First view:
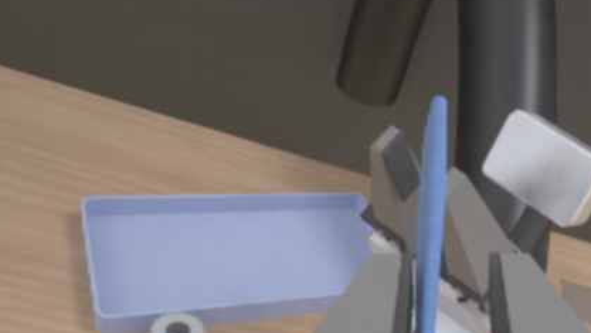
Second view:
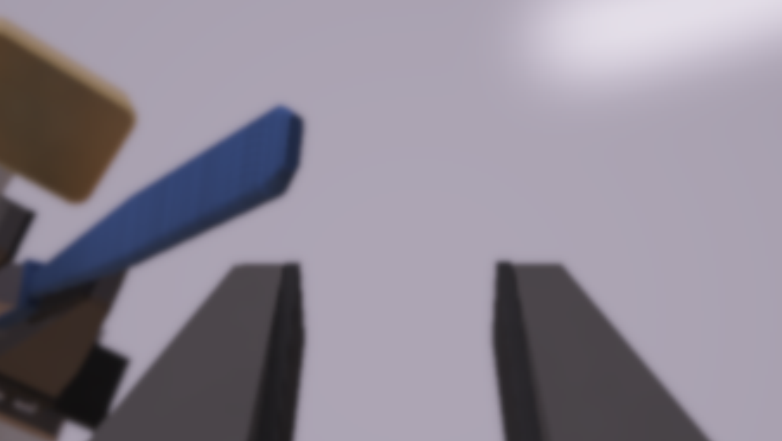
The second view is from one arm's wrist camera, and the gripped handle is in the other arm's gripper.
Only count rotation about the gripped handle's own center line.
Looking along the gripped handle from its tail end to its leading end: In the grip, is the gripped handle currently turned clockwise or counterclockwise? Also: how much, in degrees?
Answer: Clockwise, 15°
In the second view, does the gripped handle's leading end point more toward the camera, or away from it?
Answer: Toward
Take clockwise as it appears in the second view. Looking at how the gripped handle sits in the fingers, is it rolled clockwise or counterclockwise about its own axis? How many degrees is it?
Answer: Counterclockwise, 15°
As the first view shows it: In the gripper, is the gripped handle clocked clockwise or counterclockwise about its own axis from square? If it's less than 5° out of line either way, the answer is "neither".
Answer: Clockwise
